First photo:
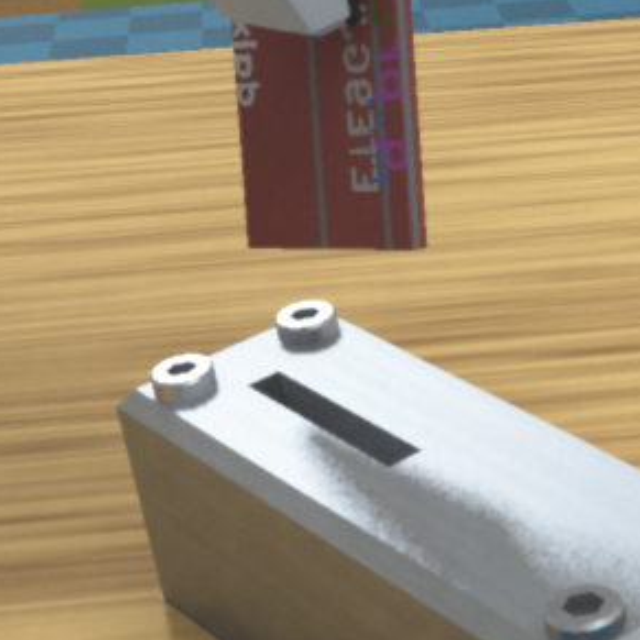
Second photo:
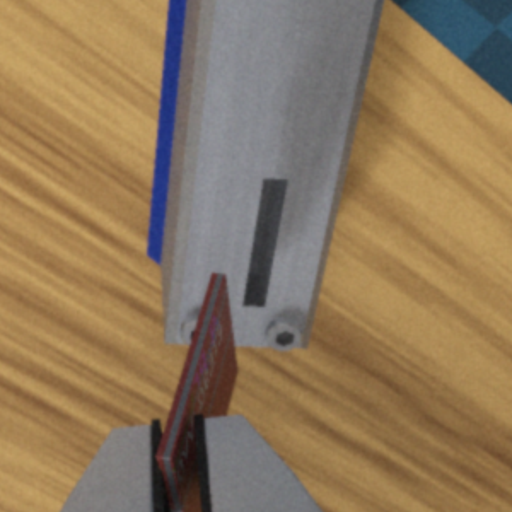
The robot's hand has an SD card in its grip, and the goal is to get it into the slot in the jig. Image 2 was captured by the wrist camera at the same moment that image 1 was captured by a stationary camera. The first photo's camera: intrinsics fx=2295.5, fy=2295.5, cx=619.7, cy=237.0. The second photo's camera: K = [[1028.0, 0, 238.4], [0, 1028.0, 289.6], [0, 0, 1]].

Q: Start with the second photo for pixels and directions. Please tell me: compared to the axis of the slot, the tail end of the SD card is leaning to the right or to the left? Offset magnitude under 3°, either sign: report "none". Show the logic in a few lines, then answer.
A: Leading end at x=226, y=323
30 mm back along its center line: x=178, y=492
If it were straight, that would be at x=244, y=470
The difference has a component of 69.9 px to the left
At about 7.42 px/mm, that's 69.9 / 7.42 = 9.4 mm
Its tail end leans asin(9.4 / 30) = 18° that way, so its leading end points to the right
=> Left
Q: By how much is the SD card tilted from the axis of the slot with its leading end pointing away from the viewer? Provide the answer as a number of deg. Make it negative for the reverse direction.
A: -10
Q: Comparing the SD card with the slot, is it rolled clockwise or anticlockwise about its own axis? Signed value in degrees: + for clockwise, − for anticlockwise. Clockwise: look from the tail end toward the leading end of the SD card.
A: -11
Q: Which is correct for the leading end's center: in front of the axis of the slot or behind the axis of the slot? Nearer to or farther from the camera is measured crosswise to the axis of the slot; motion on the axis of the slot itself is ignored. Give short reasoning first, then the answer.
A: The second photo: leading end at x=226, y=323, slot at x=264, y=245
The first photo: leading end at x=334, y=248, slot at x=331, y=416
Let g be the gap along the axis, d the offset away from the second photo's camera, and s the offset to the right in the second photo
s ≈ -7.9 mm
In the second photo it looks 10.8 mm out along the axis: 0.6 g + 0.8 d + 0.03 s = 10.8
In the first photo it looks 16.0 mm out along the axis: 0.89 g + 0.34 d - 0.31 s = 16.0
Solving: g = 14.0 mm, d = 3.3 mm
=> Behind
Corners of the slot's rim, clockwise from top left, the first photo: x=245, y=385, x=278, y=370, x=423, y=450, x=389, y=467
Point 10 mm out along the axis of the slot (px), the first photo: x=312, y=325
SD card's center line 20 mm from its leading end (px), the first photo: x=320, y=44
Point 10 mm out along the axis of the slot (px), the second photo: x=271, y=283
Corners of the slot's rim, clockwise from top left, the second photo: x=263, y=178, x=288, y=179, x=265, y=307, x=242, y=306
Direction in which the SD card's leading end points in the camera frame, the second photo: [0.21, -0.75, 0.63]
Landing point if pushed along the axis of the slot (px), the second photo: x=219, y=269
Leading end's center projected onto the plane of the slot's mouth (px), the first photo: x=359, y=374
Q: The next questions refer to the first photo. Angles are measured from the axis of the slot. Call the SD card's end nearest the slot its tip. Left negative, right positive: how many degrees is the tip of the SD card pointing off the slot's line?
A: -7°
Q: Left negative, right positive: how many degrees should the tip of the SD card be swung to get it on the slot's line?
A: 7°
